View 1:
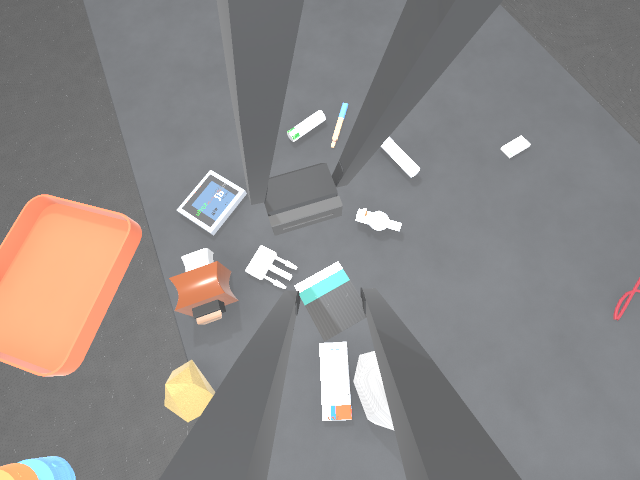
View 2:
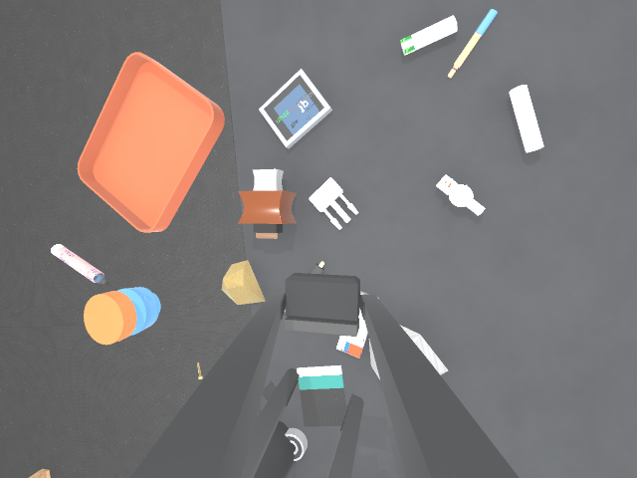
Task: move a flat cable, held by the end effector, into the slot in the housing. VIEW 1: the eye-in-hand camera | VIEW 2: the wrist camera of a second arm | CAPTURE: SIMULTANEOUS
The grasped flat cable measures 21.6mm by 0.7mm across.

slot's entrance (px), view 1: [308, 221]
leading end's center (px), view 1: [316, 273]
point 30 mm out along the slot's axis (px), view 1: [330, 286]
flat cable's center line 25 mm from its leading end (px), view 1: [345, 323]
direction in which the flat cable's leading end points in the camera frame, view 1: [-0.47, -0.76, 0.45]
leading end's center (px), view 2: [318, 366]
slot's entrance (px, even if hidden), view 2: [322, 329]
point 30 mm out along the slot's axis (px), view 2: [321, 395]
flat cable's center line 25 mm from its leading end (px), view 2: [325, 422]
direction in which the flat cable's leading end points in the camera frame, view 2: [-0.13, -0.99, 0.09]
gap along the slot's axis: 21 mm
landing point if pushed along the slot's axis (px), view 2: [319, 323]
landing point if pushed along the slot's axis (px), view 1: [302, 231]
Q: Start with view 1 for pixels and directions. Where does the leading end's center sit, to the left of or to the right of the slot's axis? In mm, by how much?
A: left, 4 mm
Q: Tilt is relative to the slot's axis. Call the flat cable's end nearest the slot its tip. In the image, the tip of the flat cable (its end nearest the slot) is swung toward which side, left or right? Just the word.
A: left
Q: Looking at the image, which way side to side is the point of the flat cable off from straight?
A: Left
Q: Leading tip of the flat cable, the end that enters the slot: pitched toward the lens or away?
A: Away
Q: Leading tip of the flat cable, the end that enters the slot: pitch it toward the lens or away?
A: Toward the lens
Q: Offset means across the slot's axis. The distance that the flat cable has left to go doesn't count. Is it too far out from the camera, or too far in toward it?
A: Too far out from the camera, 8 mm.
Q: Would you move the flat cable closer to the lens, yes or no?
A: Yes
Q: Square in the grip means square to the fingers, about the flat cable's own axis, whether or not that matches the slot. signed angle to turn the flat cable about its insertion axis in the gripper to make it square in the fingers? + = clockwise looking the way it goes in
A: +6°
